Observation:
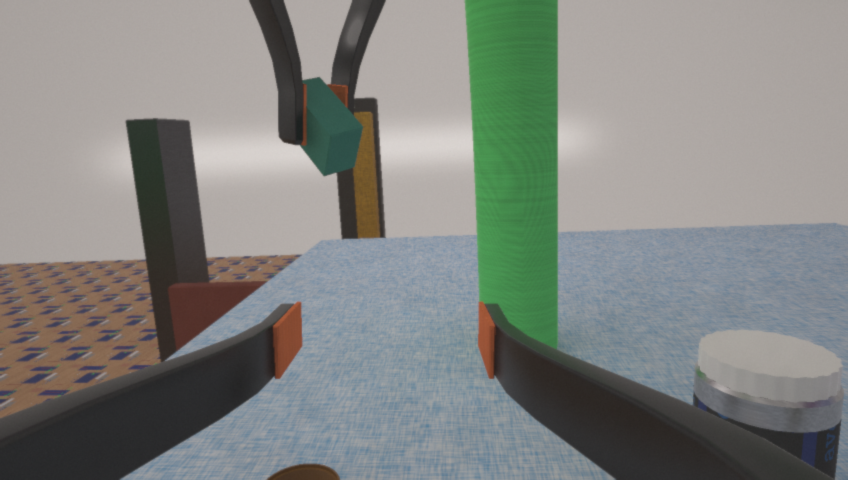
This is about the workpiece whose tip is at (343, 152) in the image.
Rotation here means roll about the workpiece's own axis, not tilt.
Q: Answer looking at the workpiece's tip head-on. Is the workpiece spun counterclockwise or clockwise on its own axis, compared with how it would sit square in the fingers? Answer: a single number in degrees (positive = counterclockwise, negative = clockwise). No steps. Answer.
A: 14.6
